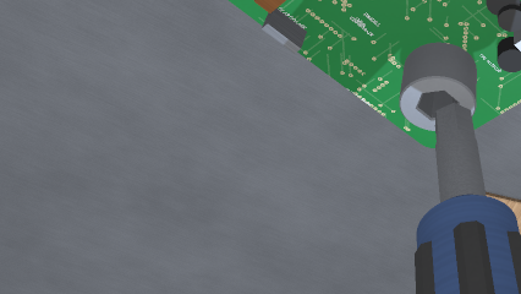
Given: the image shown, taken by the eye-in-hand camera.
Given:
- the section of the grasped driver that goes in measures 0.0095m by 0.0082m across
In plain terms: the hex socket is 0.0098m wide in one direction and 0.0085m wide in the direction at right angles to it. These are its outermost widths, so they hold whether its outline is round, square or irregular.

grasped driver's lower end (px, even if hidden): [452, 116]
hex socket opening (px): [437, 105]
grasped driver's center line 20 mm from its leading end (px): [460, 178]
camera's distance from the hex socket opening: 15.7 cm
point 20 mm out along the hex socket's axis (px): [432, 173]

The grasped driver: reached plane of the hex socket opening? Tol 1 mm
yes
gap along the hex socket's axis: 0.9 mm
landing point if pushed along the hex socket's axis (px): [452, 113]
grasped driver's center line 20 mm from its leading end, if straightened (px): [448, 185]
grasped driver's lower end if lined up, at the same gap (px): [437, 108]

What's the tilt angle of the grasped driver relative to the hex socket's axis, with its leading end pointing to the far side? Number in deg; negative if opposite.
6

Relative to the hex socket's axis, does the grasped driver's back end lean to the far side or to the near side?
near side

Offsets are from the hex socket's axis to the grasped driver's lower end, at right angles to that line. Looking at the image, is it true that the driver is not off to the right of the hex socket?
No

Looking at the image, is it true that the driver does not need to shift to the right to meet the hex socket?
Yes

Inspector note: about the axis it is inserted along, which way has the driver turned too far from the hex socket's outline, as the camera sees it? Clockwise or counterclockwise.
counterclockwise

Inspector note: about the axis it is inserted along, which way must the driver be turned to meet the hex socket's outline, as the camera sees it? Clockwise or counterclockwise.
clockwise

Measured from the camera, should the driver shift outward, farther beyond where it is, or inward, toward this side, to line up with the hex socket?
Inward

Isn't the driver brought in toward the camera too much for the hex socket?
No

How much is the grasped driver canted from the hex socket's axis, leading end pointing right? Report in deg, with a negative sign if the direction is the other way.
-7

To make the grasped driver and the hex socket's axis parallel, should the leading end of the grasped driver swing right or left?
right
